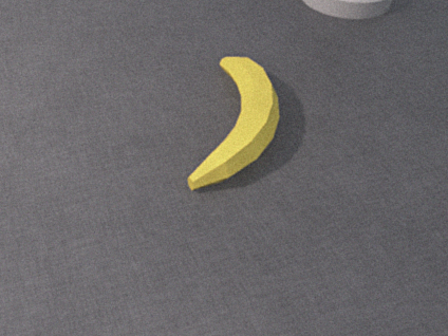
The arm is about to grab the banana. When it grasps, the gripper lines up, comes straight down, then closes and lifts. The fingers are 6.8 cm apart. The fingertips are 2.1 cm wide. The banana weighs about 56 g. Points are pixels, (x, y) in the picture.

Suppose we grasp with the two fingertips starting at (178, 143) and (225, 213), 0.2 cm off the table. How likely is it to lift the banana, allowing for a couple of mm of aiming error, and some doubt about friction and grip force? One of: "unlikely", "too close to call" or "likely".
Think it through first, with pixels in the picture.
Way in: clear.
The fingers overlap it by 1.6 cm from their tips.
Width at the pads: 2.0 cm
Once gripped, the pads press on it about 5° from head-on.
Weight: about 56 g
Center of mass: (247, 113), 6.6 cm horizontally from the middle of where it's gripped
The pads can hold that.
Answer: likely
